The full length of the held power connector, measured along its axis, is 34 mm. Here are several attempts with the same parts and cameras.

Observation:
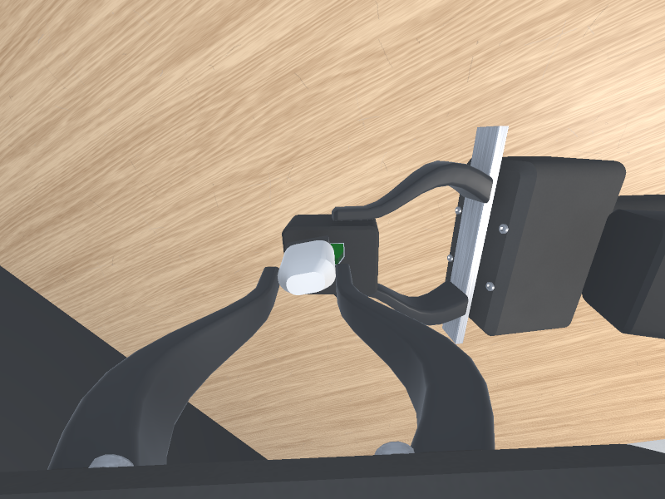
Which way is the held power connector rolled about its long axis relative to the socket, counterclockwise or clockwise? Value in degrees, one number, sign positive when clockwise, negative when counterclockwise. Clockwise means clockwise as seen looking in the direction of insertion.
-9

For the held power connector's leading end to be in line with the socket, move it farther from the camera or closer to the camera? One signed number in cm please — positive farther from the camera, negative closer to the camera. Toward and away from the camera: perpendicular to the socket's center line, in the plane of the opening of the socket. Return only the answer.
0.2

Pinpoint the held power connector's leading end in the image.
[310, 248]

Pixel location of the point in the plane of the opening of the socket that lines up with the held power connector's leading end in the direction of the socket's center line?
[311, 246]

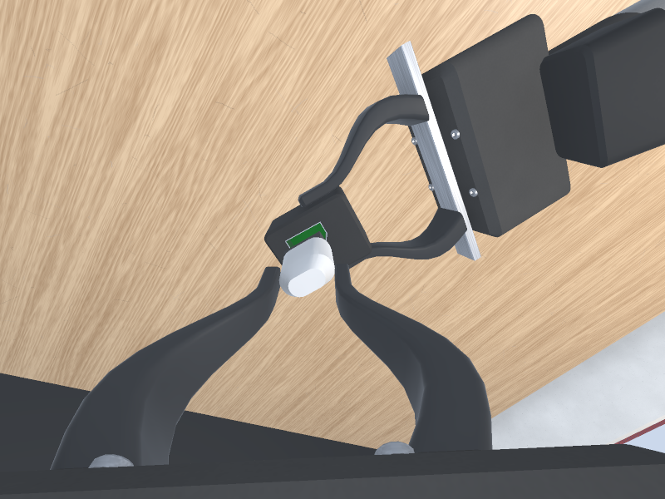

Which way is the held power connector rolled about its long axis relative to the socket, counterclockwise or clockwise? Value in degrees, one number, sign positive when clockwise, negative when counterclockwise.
-1

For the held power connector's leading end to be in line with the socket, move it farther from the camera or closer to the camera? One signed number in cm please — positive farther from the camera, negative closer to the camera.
0.0

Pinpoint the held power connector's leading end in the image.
[307, 249]

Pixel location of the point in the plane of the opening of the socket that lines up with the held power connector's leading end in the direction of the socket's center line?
[308, 240]

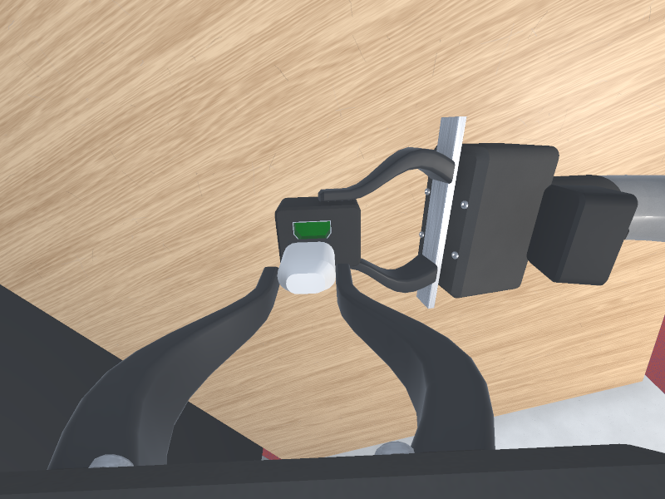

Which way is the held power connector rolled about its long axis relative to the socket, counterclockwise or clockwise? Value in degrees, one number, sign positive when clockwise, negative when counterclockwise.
0

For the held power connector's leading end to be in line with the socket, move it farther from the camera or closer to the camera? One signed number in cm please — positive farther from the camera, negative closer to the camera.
0.0

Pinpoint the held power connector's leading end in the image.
[310, 248]

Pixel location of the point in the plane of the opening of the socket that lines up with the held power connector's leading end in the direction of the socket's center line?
[312, 231]

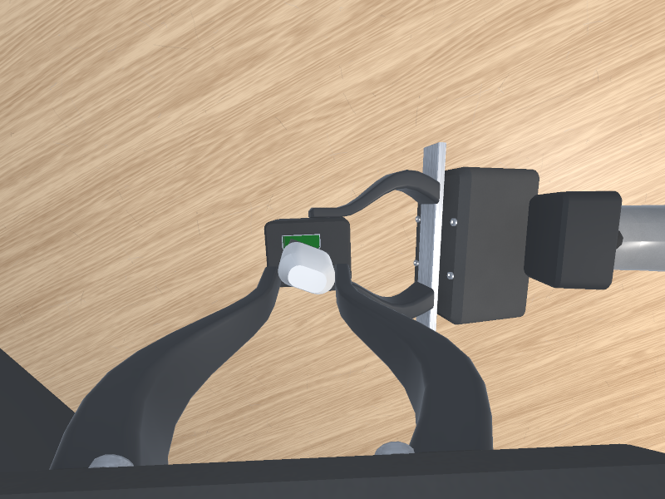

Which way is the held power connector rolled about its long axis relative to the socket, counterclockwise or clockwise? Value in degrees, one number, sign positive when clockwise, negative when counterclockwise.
24

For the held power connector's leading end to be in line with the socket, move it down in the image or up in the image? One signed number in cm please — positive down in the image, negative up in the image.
-0.2

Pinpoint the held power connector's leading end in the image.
[306, 255]

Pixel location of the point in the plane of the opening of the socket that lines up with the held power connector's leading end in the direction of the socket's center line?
[309, 248]

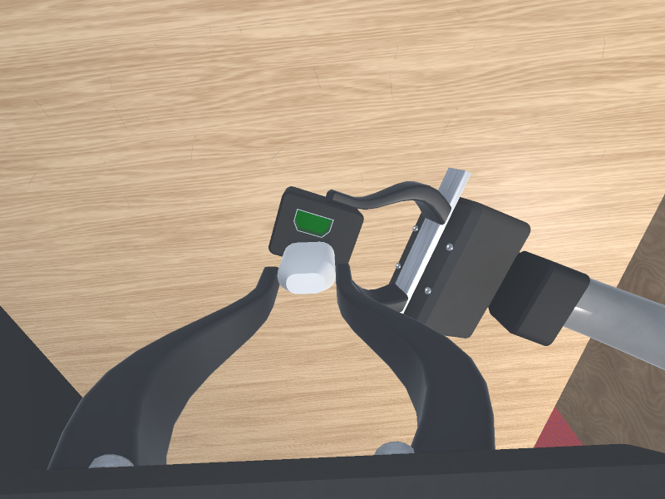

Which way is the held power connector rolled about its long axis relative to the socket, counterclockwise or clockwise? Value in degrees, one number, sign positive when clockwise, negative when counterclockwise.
-20

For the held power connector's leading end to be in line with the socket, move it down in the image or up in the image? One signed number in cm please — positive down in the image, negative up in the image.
-0.6

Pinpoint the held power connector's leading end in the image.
[310, 248]

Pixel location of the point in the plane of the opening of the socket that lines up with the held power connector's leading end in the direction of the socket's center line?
[309, 234]
